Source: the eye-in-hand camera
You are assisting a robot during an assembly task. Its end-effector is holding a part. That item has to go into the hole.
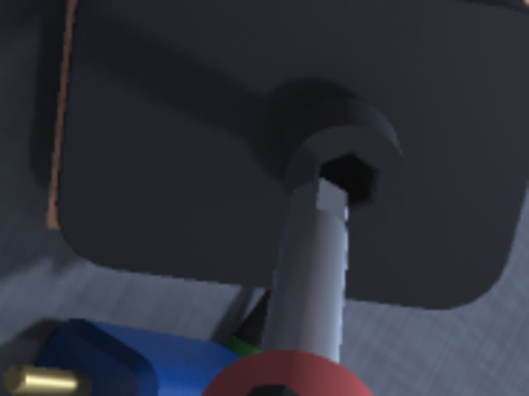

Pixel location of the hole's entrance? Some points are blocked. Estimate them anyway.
[345, 183]
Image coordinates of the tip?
[319, 204]
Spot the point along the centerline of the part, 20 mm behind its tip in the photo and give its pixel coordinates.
[309, 276]
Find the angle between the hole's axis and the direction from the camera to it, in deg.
25°
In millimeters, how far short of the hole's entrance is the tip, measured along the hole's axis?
7 mm
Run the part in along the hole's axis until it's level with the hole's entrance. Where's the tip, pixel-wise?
[315, 183]
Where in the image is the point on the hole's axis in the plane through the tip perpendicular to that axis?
[350, 204]
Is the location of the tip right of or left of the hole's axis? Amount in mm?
left, 4 mm
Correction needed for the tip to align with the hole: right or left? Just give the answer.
right
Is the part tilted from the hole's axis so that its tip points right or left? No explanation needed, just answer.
right
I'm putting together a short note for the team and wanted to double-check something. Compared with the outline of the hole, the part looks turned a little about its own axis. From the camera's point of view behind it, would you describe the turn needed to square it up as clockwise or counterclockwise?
Clockwise
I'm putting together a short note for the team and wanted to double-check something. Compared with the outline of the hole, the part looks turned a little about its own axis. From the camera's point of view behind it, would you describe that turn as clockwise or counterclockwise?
Counterclockwise
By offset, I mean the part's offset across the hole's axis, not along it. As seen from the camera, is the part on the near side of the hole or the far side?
near
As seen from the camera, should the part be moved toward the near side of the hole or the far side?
far
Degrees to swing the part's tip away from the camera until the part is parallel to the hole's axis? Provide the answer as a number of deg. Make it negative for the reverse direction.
-3
